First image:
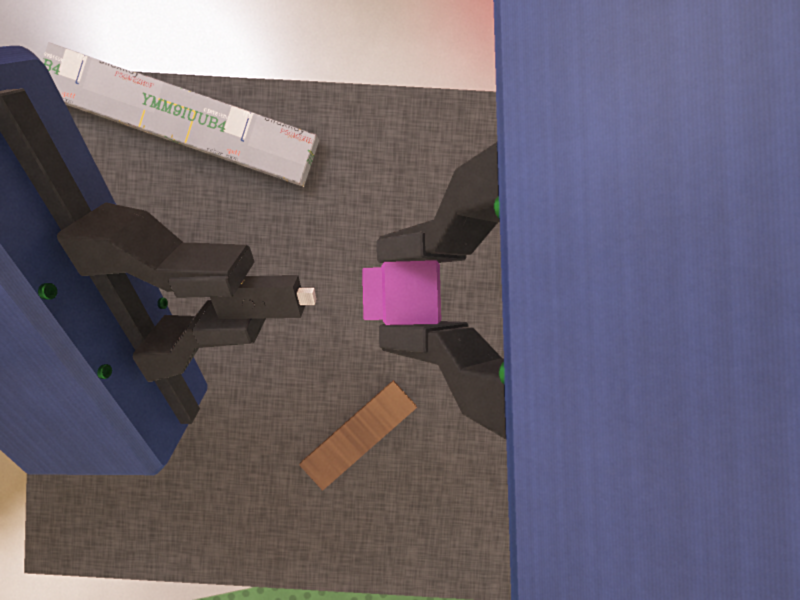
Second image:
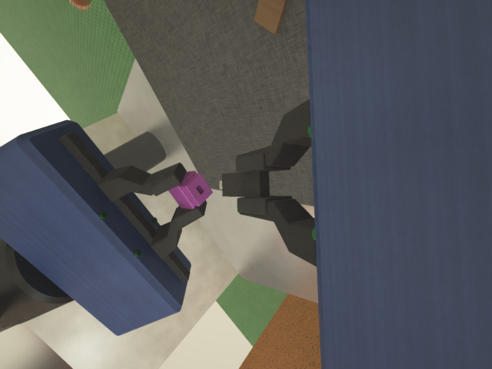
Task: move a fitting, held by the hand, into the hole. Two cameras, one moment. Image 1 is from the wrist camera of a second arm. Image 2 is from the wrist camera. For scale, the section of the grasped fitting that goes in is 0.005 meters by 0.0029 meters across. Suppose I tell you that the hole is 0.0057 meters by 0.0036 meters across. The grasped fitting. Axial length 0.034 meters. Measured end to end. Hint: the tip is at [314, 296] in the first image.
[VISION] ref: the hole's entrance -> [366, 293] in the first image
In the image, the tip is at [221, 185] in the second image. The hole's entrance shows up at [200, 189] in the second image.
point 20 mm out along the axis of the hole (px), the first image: [306, 295]
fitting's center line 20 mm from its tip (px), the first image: [257, 297]
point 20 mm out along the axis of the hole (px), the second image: [219, 189]
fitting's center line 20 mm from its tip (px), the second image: [244, 184]
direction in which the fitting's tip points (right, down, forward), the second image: [-0.69, 0.04, 0.72]
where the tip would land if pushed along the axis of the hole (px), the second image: [203, 185]
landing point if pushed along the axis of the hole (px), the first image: [367, 294]

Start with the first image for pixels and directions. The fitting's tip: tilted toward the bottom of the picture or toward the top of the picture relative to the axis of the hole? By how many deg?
1° down

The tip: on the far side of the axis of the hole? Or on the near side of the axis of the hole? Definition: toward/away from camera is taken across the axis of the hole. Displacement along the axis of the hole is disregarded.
far side

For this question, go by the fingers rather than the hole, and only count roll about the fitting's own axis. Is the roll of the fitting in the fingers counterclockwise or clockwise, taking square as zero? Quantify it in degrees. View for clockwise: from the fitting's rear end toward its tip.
Unclear from this view: probably between 4° clockwise and 28° counterclockwise. A closer look or another angle would help.

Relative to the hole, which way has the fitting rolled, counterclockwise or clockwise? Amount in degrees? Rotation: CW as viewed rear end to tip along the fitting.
Unclear from this view: somewhere between 64° clockwise and 32° clockwise. A closer look or another angle would help.

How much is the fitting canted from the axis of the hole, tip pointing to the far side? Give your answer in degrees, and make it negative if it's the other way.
0

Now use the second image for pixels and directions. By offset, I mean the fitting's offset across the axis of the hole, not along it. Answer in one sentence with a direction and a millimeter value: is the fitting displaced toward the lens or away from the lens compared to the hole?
It is displaced 3 mm away from the lens.

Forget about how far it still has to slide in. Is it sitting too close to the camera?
No
